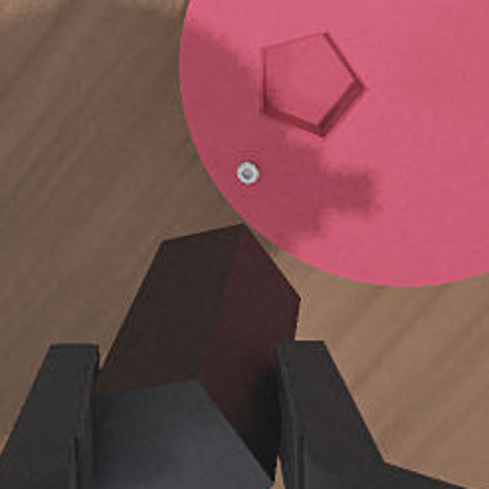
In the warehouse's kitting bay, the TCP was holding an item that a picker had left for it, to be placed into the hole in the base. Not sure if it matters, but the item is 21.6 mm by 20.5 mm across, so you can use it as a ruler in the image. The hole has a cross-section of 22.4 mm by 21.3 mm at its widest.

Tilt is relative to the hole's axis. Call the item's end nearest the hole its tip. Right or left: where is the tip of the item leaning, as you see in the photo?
right

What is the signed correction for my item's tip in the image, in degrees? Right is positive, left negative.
-1.9°

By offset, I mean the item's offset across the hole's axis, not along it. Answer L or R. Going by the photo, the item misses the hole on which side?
L

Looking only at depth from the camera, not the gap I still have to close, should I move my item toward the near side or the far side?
Toward the near side.

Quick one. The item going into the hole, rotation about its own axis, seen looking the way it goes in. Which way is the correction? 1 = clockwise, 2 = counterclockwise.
1

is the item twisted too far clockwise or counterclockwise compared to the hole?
counterclockwise

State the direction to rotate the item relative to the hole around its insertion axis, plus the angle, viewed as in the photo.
clockwise, 2.4°

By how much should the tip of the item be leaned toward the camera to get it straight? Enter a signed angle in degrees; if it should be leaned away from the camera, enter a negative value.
-7.5°

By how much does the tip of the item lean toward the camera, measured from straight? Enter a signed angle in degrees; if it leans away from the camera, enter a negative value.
7.5°
